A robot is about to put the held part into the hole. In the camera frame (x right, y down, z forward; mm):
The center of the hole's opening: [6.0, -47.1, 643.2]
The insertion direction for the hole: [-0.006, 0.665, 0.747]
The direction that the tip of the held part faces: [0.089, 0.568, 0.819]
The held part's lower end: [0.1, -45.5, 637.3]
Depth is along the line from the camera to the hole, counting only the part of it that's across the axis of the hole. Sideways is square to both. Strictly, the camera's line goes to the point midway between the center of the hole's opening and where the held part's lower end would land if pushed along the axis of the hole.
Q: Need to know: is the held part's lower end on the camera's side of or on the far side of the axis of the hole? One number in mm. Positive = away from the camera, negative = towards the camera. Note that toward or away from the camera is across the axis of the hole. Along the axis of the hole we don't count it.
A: -5.3
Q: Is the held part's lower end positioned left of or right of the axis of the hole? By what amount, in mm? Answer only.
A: Left, 5.8 mm
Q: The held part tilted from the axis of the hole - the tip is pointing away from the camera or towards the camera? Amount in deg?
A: Away, 7.0 degrees
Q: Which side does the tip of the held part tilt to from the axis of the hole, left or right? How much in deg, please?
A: Right, 5.4 degrees
